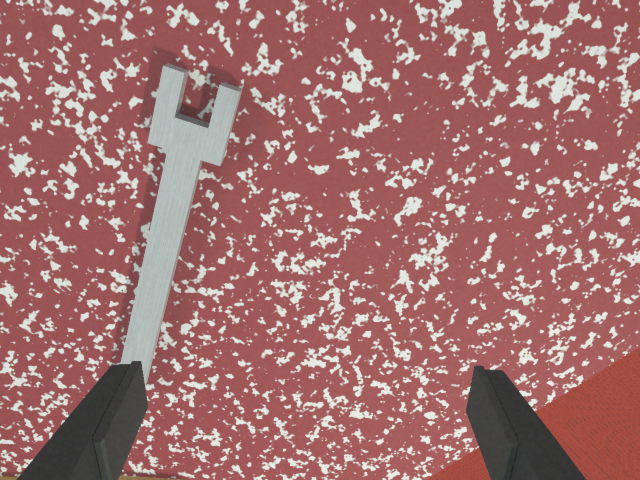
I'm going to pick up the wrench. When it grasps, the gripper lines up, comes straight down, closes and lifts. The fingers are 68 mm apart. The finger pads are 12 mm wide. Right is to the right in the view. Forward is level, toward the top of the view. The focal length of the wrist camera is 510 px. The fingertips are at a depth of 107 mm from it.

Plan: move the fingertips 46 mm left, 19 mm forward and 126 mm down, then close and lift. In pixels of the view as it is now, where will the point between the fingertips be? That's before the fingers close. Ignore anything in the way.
(202, 145)

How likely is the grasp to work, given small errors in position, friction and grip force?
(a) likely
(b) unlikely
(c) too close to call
b

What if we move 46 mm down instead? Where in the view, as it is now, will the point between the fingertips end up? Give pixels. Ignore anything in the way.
(310, 277)

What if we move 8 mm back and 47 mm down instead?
(310, 301)

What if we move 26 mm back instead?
(309, 474)

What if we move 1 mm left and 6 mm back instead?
(305, 406)
